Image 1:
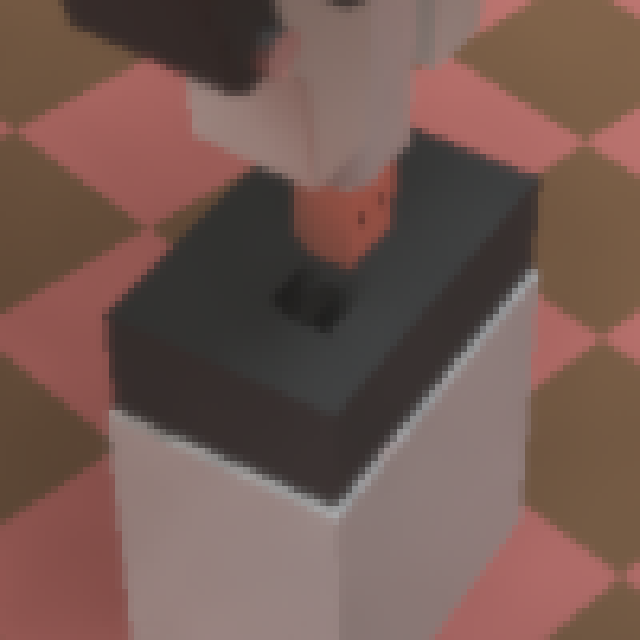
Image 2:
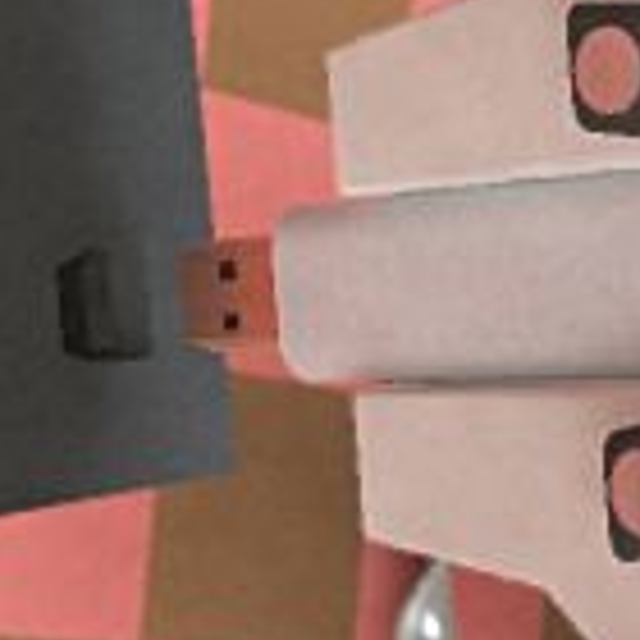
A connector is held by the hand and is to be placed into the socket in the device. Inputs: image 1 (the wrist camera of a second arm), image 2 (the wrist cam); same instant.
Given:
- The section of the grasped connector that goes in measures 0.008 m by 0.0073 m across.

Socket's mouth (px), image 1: (317, 296)
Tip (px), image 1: (339, 234)
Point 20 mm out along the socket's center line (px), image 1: (315, 153)
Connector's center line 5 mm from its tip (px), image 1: (341, 199)
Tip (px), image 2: (218, 295)
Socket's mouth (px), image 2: (104, 305)
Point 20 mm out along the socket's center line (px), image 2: (272, 293)
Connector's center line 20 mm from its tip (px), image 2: (415, 284)
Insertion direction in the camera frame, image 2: [-0.64, 0.10, 0.76]
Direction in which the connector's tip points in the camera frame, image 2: [-0.67, 0.09, 0.74]
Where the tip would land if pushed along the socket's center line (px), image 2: (135, 301)
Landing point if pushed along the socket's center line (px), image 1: (340, 305)
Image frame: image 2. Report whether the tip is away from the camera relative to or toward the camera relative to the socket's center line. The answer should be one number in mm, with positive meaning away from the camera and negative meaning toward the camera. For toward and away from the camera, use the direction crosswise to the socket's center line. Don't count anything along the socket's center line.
3
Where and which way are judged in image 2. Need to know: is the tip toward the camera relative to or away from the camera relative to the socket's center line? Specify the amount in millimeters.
3 mm away
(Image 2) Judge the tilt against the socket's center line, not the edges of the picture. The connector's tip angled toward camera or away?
toward
